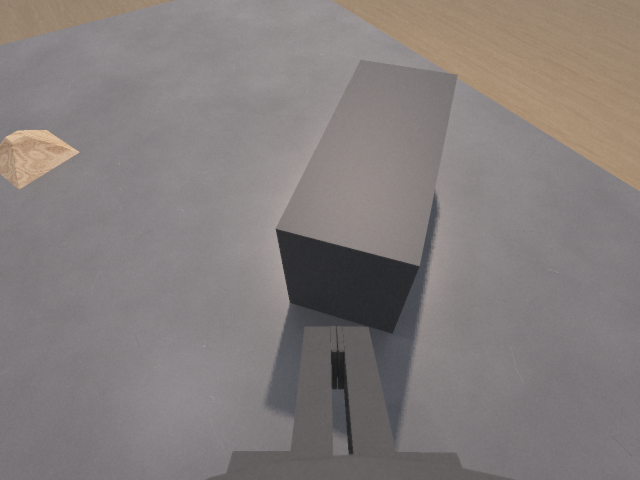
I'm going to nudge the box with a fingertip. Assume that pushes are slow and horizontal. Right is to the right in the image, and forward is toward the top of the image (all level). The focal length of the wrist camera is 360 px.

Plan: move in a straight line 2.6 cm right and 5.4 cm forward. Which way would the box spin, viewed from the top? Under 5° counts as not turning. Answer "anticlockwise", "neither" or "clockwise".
anticlockwise

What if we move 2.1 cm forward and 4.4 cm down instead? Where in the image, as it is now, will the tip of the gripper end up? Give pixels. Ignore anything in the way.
(333, 333)

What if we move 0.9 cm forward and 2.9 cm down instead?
(334, 347)

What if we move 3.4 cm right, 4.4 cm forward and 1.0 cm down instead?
(411, 252)

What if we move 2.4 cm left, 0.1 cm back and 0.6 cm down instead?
(270, 353)
